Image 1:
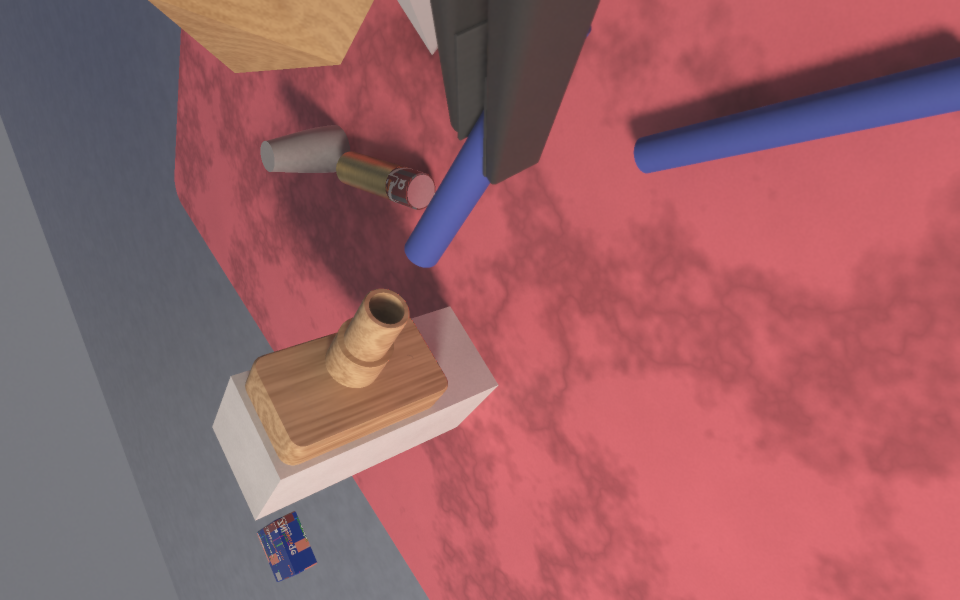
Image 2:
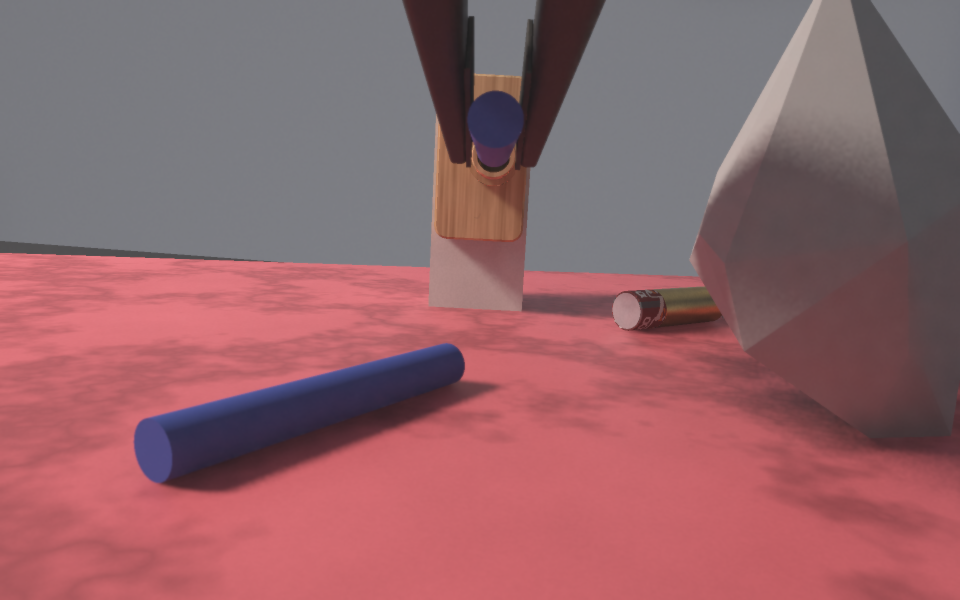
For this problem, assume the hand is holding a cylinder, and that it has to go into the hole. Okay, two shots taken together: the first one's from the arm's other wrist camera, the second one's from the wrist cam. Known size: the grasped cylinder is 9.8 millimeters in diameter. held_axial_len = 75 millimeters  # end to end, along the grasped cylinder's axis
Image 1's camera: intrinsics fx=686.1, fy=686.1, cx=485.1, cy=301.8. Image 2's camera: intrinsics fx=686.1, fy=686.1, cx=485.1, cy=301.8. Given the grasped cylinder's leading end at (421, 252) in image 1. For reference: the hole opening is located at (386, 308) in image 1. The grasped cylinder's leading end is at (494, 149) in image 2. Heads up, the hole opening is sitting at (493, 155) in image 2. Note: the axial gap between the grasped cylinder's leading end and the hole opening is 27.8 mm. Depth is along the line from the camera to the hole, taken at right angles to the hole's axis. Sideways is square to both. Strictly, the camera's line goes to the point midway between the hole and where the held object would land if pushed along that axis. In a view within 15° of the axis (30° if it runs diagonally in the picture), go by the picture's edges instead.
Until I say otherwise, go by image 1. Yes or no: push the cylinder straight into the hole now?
Yes. It's lined up and straight, so slide it straight in.
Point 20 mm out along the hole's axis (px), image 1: (411, 269)
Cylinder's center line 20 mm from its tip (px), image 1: (452, 204)
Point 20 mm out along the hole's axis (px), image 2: (493, 151)
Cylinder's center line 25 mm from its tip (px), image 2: (494, 142)
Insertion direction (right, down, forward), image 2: [0.01, -0.15, 0.99]
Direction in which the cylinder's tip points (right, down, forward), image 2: [0.01, -0.15, 0.99]
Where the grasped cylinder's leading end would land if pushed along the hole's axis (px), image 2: (493, 155)
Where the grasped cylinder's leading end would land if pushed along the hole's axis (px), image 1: (387, 308)
